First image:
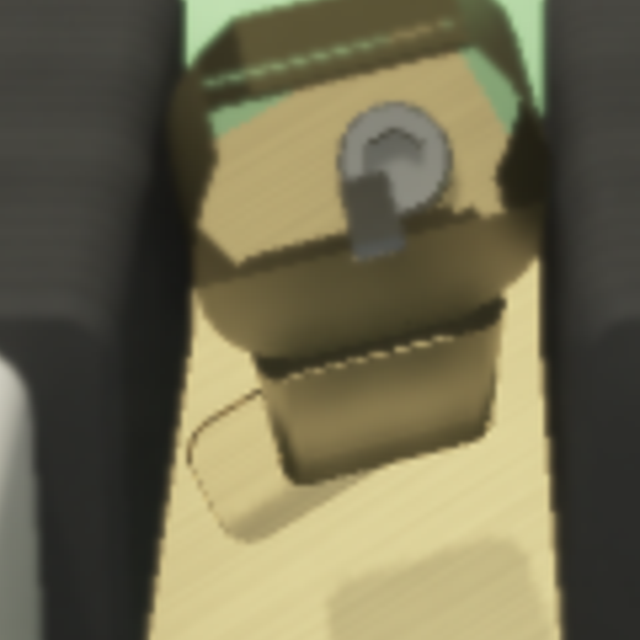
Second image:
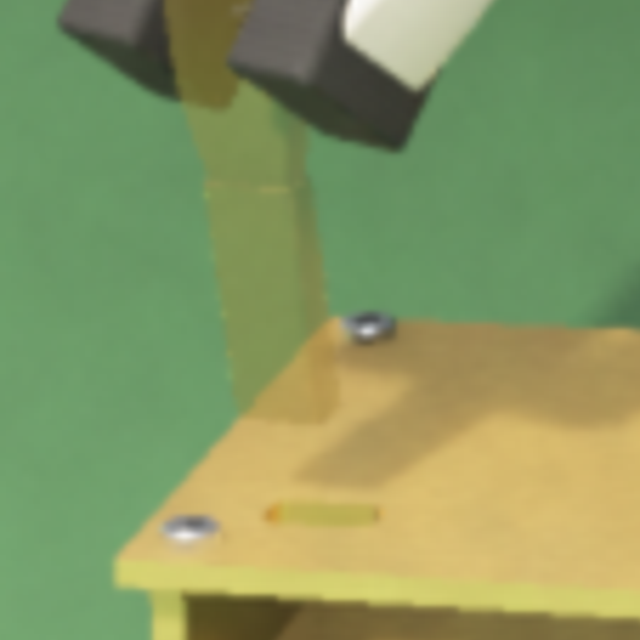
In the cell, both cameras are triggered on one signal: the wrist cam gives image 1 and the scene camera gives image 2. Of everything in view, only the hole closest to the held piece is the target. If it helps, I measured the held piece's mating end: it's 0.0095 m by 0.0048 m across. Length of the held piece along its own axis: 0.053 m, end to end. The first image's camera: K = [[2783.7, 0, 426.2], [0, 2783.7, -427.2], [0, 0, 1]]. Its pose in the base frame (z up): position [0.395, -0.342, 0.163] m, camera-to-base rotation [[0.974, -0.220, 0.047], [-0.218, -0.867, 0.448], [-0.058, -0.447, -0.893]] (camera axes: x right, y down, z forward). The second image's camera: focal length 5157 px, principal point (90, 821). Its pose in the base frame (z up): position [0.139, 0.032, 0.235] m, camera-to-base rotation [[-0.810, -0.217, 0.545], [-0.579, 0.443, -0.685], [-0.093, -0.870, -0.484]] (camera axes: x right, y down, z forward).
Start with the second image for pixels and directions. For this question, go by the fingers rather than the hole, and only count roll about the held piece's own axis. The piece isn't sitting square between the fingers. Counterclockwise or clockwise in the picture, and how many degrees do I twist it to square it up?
Clockwise, 14°

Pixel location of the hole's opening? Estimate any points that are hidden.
(323, 514)

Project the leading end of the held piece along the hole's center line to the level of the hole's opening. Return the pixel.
(293, 506)

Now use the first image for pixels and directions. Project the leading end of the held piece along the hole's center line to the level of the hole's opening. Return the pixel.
(384, 428)

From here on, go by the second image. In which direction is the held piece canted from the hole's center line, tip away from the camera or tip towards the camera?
away

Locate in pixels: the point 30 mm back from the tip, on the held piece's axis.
(246, 103)

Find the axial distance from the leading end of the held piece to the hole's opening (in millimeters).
9.2 mm

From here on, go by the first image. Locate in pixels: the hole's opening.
(306, 436)

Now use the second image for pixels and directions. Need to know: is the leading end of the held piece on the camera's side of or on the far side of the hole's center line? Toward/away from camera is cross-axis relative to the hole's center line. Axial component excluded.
far side

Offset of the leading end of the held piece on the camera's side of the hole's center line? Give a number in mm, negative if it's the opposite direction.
-2.5

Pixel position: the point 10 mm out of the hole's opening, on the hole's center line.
(318, 411)

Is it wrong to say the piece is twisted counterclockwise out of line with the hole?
Yes

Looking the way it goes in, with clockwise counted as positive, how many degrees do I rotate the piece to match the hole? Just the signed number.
-16

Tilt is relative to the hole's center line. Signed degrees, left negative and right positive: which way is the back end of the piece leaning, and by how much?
-5°

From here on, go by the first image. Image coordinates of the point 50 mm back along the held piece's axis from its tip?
(353, 63)

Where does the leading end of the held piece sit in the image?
(379, 411)

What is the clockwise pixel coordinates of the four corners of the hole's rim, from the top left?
(173, 438), (373, 318), (438, 433), (236, 557)

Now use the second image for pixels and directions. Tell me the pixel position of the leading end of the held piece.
(288, 411)

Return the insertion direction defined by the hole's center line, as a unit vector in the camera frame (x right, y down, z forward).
[0.06, 0.92, 0.40]
